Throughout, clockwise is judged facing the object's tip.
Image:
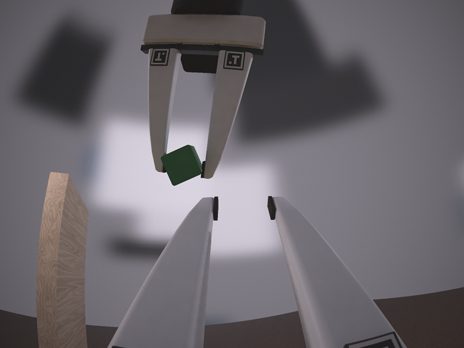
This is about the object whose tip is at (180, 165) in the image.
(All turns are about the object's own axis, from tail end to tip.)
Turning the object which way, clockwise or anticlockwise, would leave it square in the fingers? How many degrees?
31° clockwise

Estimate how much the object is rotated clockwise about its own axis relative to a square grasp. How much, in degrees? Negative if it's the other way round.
-31
